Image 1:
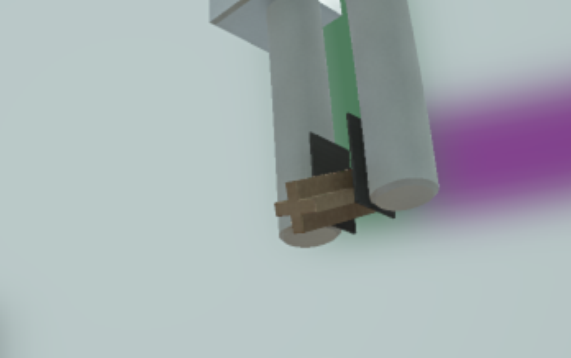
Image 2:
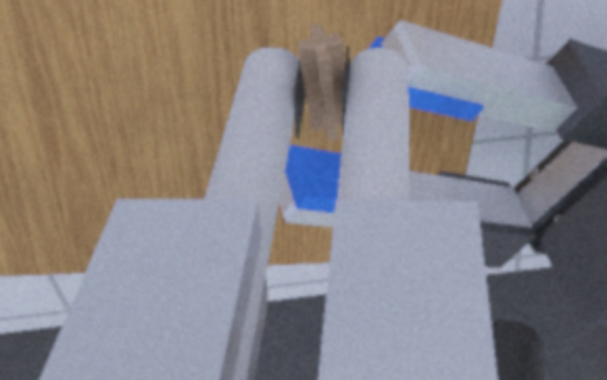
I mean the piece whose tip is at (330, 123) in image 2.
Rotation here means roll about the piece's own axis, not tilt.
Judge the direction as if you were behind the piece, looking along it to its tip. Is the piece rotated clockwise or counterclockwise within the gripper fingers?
counterclockwise
